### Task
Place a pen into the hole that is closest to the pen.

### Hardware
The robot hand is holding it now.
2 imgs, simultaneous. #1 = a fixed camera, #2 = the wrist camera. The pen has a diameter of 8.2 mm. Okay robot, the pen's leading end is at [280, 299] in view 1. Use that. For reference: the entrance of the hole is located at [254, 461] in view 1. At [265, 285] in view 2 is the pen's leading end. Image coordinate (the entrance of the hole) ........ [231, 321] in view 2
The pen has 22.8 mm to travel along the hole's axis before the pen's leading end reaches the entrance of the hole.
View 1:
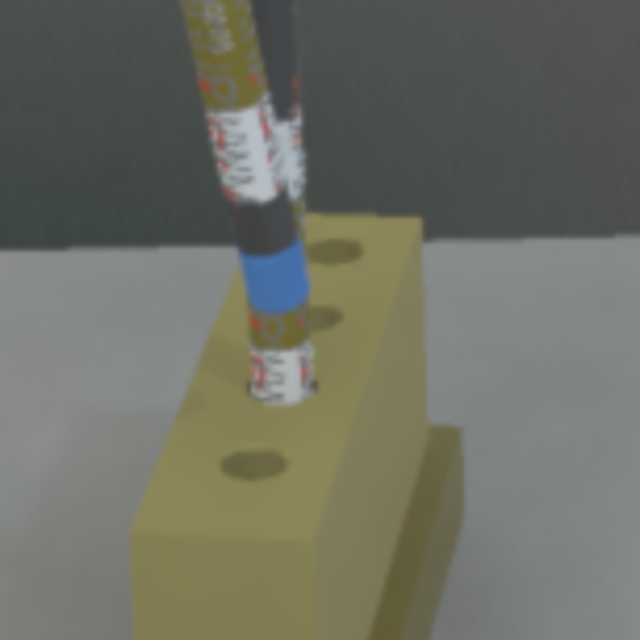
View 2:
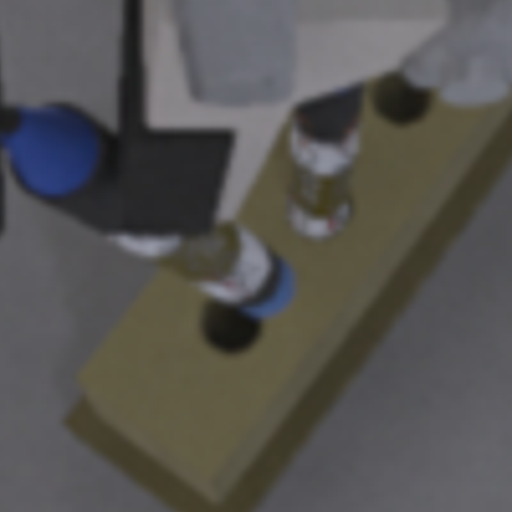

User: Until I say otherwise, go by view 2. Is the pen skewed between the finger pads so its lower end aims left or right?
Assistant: right
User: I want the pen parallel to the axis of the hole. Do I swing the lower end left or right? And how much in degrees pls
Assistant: left, 11°
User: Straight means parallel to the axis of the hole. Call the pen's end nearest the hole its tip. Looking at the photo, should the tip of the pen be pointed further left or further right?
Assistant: It should be pointed further left.
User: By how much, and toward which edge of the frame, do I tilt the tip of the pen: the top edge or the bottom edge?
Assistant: 5° toward the bottom edge
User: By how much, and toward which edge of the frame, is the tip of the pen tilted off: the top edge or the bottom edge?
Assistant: 5° toward the top edge
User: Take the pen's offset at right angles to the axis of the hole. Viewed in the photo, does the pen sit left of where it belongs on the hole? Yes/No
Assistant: No
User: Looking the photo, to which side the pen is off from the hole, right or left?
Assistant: Right
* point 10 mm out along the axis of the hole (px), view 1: [250, 394]
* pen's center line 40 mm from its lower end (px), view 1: [225, 48]
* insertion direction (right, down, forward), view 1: [0.01, 0.92, 0.39]
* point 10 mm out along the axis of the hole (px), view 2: [229, 306]
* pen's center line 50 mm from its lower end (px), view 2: [166, 222]
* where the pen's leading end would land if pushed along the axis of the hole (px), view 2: [265, 321]
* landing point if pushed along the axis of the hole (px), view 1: [287, 452]
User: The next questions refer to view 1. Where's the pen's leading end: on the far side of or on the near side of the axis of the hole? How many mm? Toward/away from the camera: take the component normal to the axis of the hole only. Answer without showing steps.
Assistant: far side, 2 mm
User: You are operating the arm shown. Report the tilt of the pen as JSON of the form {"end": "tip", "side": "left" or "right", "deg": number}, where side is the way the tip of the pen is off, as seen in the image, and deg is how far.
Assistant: {"end": "tip", "side": "right", "deg": 8}
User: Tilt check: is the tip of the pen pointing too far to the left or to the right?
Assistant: right
